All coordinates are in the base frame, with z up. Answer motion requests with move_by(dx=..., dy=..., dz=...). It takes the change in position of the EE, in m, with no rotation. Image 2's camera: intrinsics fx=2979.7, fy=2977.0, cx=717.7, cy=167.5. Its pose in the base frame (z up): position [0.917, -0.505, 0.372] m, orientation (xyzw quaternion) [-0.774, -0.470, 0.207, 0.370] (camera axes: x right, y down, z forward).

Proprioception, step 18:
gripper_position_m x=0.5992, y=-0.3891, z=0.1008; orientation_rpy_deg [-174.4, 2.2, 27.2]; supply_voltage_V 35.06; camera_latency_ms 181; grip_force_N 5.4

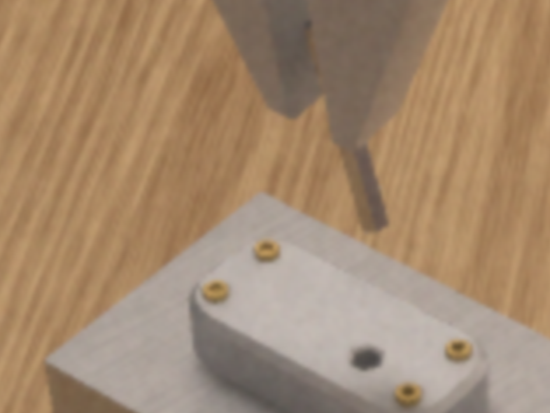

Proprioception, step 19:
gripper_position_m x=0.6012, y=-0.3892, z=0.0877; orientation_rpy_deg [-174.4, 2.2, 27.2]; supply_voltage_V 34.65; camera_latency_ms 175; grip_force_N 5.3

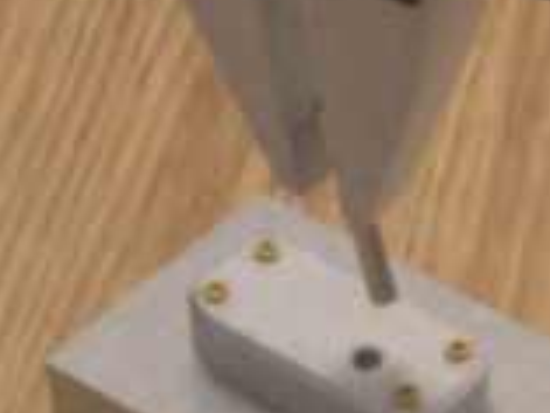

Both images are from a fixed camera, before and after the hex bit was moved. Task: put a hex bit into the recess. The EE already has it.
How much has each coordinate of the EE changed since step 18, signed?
x=0.0020, y=-0.0001, z=-0.0131

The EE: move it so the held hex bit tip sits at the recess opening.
move_by(dx=-0.0001, dy=-0.0036, dz=-0.0105)
